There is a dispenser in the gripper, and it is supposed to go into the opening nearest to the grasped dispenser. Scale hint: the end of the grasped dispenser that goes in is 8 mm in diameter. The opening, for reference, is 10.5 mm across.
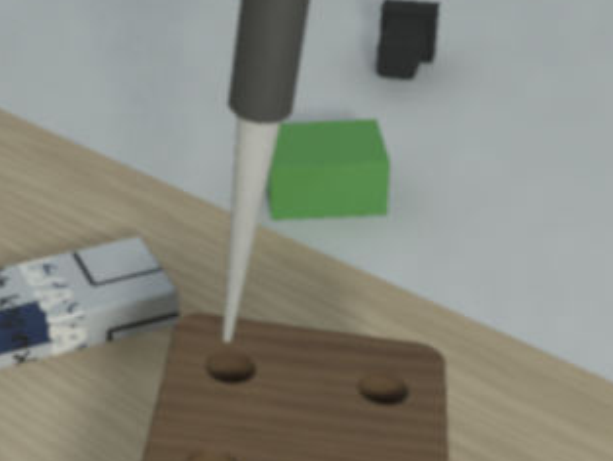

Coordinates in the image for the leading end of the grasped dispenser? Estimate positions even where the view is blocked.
[227, 339]
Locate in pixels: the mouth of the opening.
[230, 367]
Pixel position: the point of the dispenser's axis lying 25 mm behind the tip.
[242, 231]
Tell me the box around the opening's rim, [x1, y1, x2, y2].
[204, 351, 256, 383]
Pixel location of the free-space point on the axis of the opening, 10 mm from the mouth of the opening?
[234, 327]
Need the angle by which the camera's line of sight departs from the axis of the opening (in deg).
52.5
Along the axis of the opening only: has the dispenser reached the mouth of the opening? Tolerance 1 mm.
No
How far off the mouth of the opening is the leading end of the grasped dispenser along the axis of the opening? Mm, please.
6.8 mm
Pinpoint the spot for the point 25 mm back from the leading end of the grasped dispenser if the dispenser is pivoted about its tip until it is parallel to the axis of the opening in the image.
[238, 232]
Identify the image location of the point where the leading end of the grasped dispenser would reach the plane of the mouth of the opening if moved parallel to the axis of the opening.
[224, 366]
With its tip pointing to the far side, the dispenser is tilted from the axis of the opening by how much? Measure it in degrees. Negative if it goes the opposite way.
-1.2
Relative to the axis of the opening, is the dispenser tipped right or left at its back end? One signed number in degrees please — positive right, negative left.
1.4
